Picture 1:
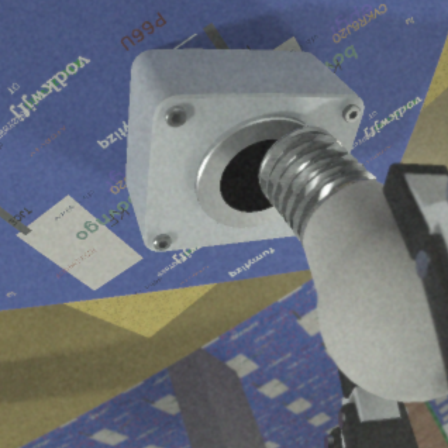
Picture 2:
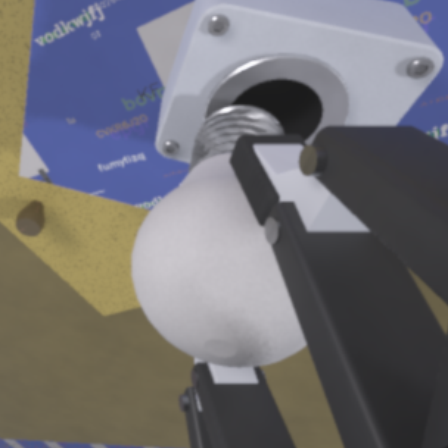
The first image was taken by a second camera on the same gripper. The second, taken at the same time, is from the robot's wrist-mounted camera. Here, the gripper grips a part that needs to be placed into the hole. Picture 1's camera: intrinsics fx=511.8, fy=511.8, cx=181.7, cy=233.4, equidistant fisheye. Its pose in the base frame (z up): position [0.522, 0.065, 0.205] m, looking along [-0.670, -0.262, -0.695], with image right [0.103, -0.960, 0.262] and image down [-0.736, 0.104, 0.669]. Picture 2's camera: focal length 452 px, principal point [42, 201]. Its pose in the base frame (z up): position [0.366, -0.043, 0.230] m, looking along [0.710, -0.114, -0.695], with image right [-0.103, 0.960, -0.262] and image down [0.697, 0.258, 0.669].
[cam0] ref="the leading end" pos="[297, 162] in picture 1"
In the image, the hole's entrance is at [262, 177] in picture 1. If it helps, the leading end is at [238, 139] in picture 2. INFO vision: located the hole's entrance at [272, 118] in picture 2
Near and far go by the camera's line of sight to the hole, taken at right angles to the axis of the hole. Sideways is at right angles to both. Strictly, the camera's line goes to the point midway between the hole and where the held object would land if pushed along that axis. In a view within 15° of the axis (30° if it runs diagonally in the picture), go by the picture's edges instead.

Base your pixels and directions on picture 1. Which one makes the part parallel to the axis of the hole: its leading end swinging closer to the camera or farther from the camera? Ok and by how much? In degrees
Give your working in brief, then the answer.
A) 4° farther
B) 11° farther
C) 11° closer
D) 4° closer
If it were straight, the part would be seen about 45° from end-on
It's seen about 49° from end-on
Its back end leans 49 - 45 = 4° farther from the camera, so its leading end points closer to the camera
So: A
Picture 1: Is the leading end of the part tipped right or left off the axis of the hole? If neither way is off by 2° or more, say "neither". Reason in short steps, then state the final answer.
Leading end at [297, 162]
50 mm back along its center line: [403, 291]
If it were straight, that would be at [388, 295]
The difference has a component of 15.0 px right
At about 4.44 px/mm, that's 15.0 / 4.44 = 3.4 mm
Its back end leans asin(3.4 / 50) = 4° that way, so its leading end points left
So: left
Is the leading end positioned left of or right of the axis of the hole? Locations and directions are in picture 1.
right
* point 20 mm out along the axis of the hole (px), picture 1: [290, 222]
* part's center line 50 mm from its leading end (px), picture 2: [228, 256]
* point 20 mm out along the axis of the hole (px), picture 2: [279, 157]
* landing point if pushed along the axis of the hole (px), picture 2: [237, 132]
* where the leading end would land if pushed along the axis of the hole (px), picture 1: [291, 154]
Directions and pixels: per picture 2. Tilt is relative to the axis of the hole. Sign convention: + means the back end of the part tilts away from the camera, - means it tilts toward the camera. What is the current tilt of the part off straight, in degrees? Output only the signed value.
-2
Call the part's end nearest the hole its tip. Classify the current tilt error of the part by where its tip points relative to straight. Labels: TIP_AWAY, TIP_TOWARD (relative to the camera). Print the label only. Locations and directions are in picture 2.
TIP_AWAY
